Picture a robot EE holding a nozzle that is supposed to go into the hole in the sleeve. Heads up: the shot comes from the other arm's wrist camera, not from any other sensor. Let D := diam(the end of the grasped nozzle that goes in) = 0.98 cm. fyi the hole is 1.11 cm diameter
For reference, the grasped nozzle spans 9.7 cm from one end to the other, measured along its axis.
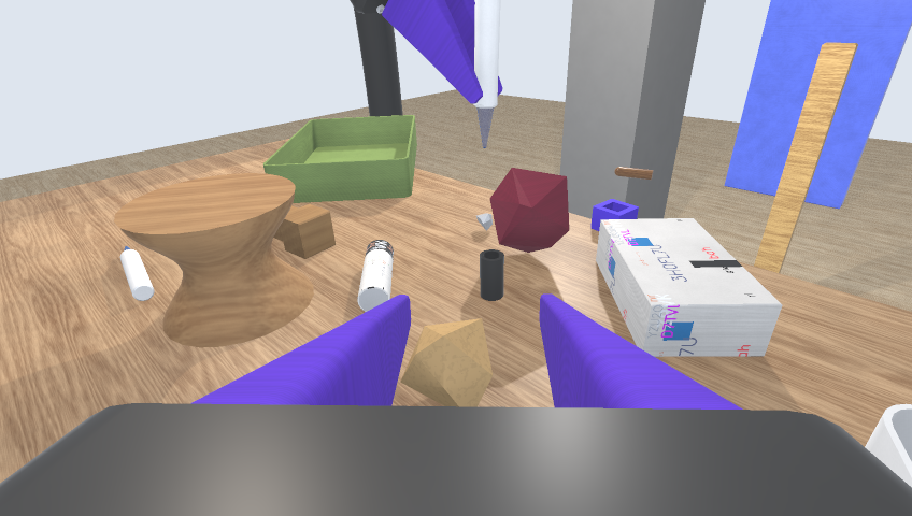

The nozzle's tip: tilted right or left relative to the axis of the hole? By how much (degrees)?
2 degrees left
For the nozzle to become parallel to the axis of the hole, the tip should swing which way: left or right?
Right
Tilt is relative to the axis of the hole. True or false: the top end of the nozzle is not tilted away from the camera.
False
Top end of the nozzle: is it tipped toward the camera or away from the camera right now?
away
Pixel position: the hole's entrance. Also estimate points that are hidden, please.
(491,255)
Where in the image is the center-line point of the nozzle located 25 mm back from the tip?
(485,103)
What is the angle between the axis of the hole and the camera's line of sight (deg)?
62
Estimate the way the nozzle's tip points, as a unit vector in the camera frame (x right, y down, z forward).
[0.00, 0.90, 0.43]
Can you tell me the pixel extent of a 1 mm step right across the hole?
1.5
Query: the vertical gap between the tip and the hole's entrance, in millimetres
73
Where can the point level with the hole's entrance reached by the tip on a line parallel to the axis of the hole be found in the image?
(485,257)
